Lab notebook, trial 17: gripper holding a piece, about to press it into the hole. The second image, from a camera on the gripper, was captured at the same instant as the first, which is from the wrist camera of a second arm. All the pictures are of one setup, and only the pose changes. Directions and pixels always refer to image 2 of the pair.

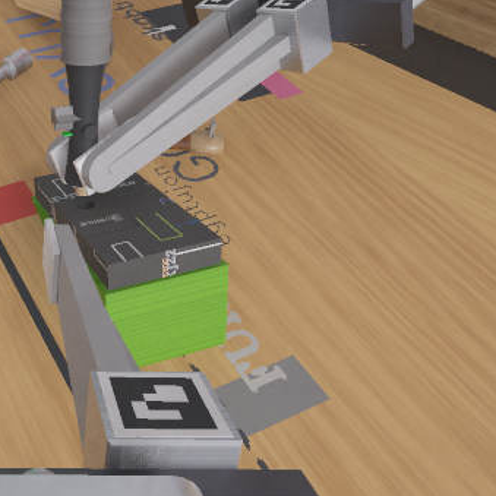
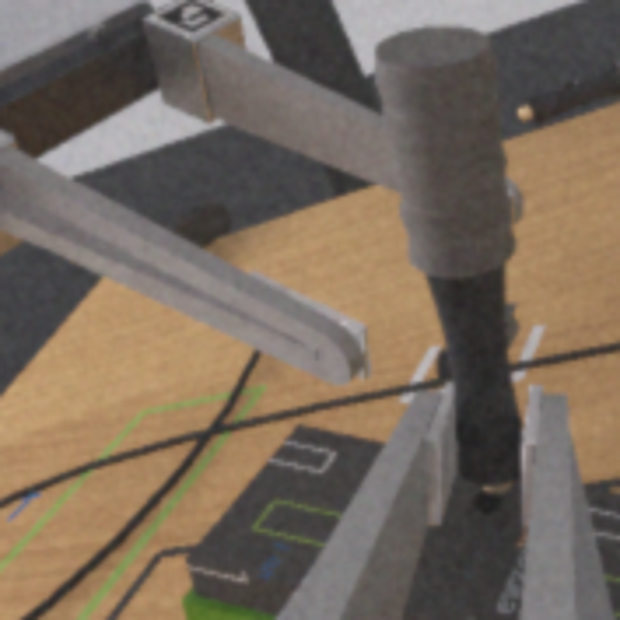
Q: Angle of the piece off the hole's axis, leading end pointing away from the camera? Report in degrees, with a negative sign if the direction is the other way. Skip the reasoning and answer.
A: 1
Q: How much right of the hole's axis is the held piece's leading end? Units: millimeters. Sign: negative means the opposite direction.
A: 1.6
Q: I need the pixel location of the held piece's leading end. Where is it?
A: [497, 482]

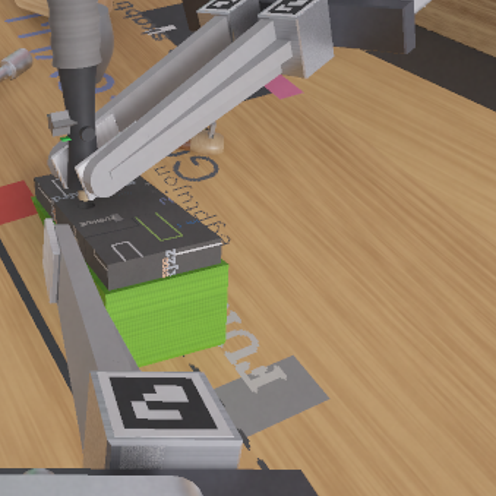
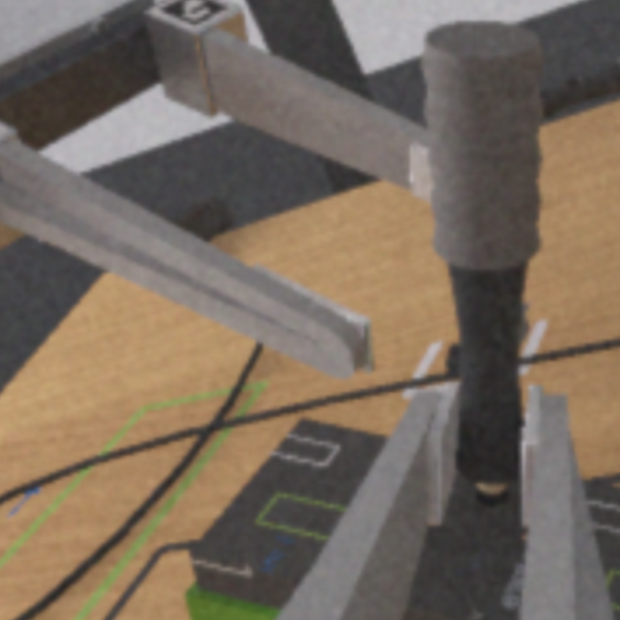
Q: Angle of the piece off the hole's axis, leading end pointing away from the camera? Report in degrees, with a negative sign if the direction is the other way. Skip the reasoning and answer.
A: 0
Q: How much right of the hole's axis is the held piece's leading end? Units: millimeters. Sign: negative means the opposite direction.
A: 0.0
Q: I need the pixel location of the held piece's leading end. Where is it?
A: [493, 483]

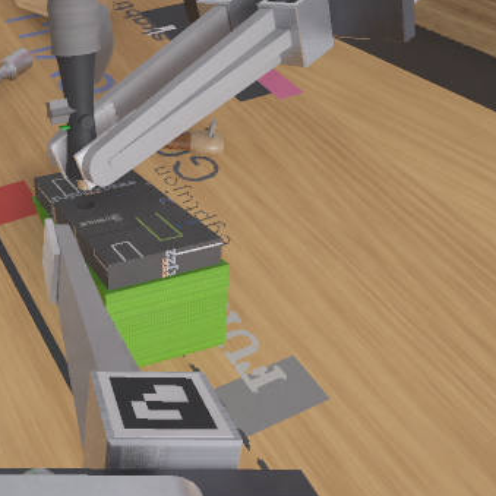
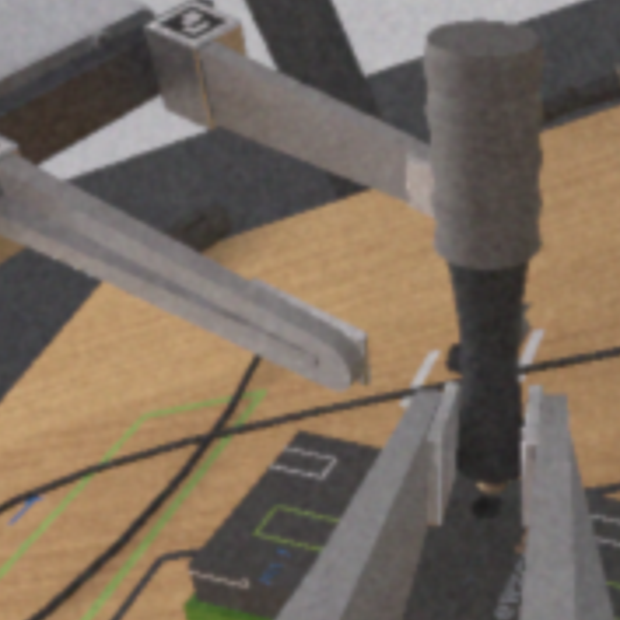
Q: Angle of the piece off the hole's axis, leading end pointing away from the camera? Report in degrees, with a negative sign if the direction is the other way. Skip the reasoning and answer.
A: 0
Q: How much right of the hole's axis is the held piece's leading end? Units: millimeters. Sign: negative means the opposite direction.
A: 1.0
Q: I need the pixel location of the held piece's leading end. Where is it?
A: [493, 483]

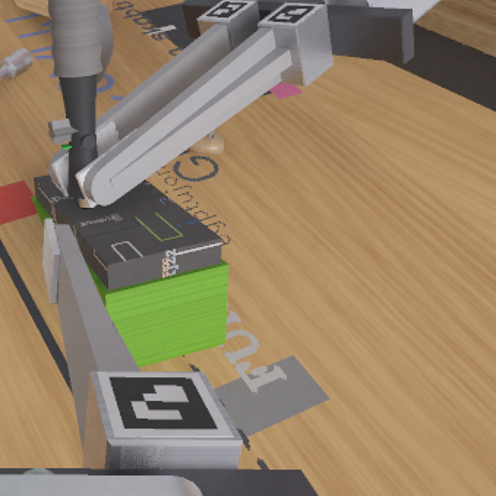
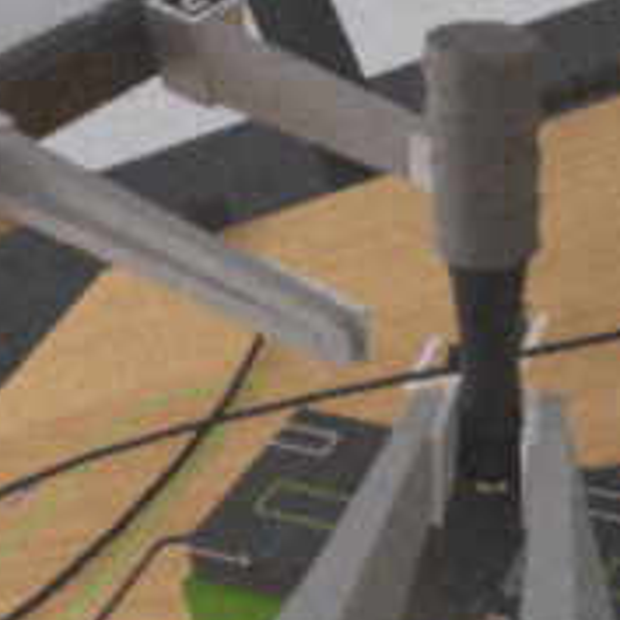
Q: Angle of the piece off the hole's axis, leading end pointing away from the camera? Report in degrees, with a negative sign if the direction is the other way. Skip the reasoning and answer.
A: 0
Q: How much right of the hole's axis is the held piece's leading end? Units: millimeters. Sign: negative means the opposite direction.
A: -0.1
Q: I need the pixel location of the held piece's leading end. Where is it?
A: [493, 483]

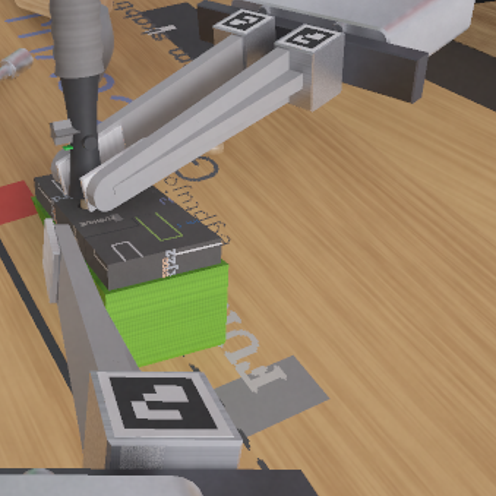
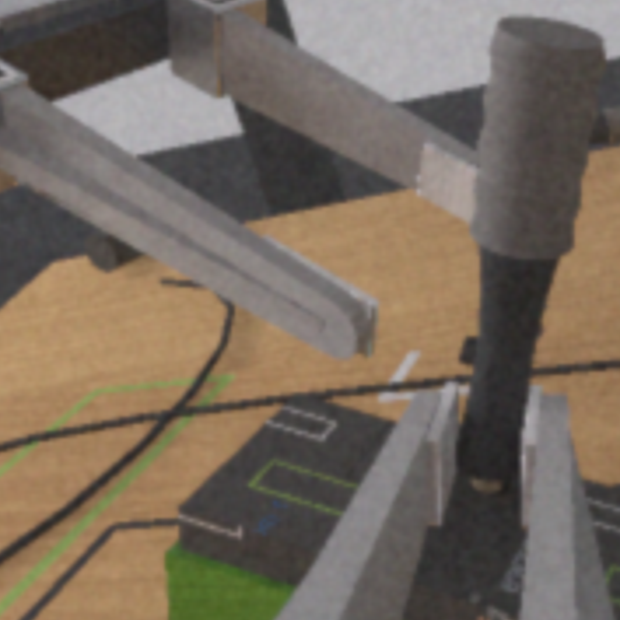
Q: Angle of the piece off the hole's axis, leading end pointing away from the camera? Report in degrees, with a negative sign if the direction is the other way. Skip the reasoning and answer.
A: 0
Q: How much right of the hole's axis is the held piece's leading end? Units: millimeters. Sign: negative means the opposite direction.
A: -1.2
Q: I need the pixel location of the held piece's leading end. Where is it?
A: [486, 483]

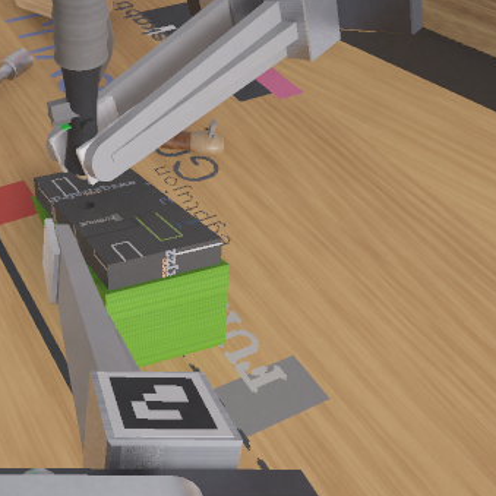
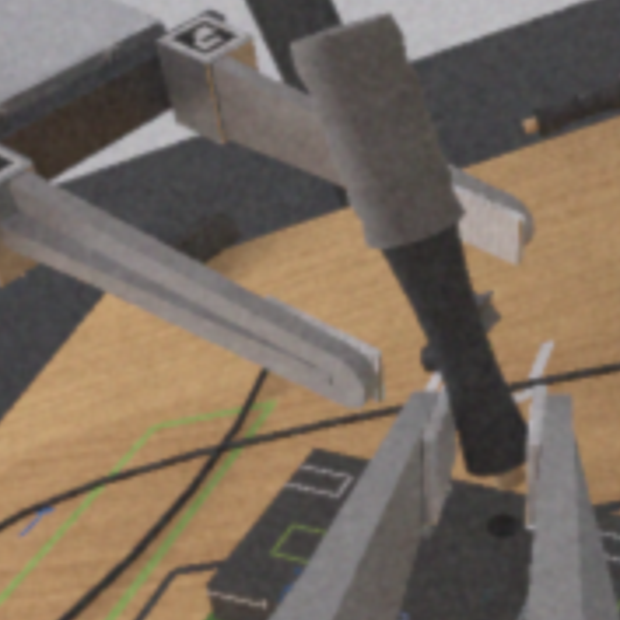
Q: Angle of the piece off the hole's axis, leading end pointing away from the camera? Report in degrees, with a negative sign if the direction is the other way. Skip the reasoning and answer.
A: -12
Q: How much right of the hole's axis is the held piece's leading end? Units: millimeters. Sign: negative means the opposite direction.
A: 1.5
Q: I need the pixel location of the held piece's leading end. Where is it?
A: [511, 481]
